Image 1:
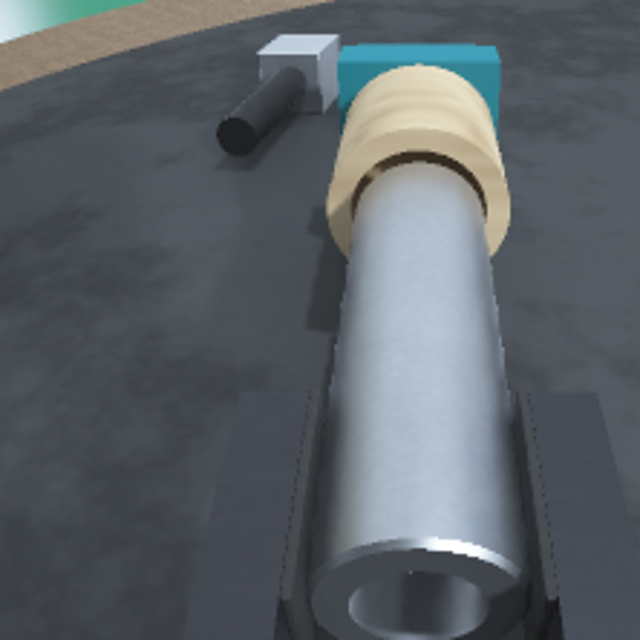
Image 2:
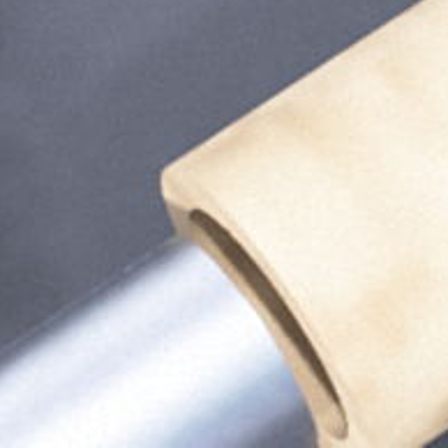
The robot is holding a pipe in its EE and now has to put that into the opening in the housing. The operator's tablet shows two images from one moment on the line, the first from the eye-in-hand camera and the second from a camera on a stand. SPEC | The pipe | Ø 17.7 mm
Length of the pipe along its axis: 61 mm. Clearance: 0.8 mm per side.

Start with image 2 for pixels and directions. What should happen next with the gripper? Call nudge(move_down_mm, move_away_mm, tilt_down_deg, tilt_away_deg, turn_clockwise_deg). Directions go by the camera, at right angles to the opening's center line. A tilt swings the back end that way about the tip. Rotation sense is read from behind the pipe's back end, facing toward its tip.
nudge(-0.1, 0.0, 0, 0, 0)
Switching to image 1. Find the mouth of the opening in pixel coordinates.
(418, 212)
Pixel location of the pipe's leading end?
(419, 219)
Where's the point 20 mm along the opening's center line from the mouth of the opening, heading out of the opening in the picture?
(418, 292)
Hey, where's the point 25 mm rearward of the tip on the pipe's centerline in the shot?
(419, 328)
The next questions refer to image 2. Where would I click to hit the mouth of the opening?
(268, 324)
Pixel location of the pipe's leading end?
(245, 342)
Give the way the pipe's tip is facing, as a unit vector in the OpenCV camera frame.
[0.79, -0.52, 0.32]
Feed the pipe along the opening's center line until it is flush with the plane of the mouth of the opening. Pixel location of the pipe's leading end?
(269, 325)
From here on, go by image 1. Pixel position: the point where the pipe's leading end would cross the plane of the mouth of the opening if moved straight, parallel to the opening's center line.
(419, 213)
